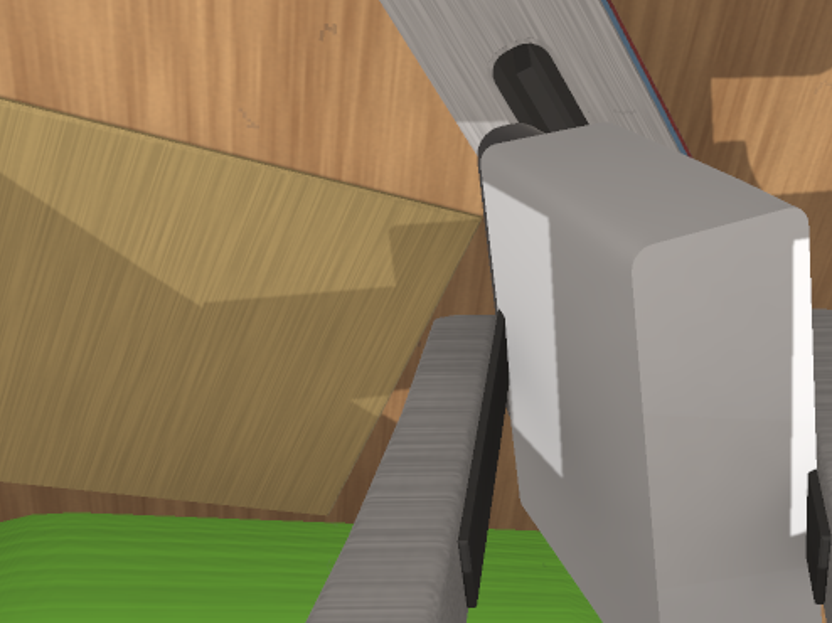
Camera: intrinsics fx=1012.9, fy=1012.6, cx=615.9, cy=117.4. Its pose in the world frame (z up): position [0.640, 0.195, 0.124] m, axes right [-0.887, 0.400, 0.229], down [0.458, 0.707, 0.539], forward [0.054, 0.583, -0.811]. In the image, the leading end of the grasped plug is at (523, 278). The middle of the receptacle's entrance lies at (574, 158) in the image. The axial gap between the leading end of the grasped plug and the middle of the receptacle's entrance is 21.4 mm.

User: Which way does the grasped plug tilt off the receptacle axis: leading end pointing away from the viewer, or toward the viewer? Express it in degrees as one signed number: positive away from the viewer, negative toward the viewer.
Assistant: +7

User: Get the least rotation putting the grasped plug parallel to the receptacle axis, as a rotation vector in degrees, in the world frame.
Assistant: [-1, 20, 4]

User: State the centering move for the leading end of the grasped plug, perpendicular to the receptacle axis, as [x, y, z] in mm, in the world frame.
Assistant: [-6.7, 1.8, 0.4]

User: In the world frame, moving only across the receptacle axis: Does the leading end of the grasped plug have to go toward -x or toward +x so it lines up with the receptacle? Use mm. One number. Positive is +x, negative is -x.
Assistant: -6.7

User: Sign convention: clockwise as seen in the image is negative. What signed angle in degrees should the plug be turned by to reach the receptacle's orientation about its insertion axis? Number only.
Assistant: 24

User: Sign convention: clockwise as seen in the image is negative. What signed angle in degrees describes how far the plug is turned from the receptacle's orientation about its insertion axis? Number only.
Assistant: -24

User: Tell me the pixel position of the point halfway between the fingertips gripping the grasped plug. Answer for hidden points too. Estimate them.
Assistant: (639, 336)
